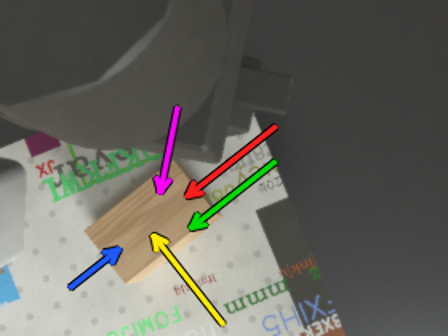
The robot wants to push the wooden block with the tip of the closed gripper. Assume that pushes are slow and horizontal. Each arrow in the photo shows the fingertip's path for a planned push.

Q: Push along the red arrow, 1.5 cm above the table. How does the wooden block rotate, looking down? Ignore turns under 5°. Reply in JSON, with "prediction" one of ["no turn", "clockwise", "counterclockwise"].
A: {"prediction": "no turn"}
